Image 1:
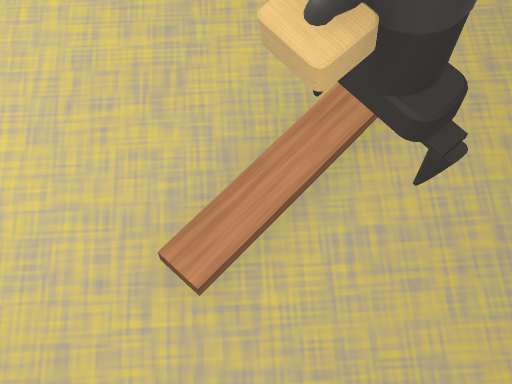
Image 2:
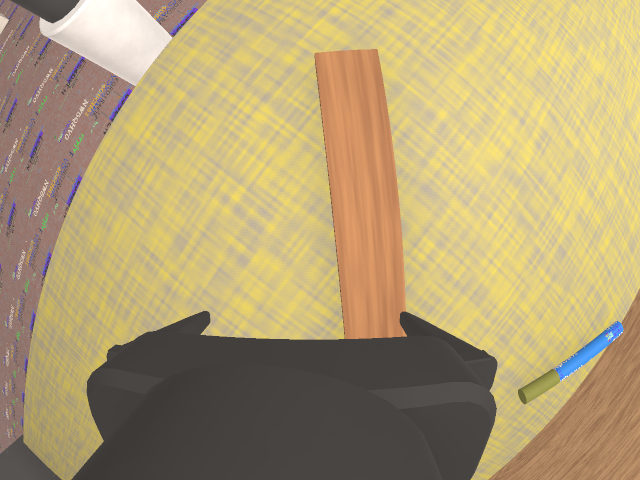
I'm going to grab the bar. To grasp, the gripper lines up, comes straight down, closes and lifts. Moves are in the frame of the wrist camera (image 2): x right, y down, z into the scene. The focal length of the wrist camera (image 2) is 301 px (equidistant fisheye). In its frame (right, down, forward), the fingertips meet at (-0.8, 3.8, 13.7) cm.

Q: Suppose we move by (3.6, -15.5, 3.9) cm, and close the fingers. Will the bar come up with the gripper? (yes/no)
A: yes

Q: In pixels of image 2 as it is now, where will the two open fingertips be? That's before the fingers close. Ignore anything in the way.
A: (293, 64) and (427, 69)

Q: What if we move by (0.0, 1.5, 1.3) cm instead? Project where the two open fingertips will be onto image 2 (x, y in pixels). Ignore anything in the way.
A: (220, 337) and (392, 338)

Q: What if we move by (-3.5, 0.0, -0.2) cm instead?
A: (148, 313) and (326, 320)
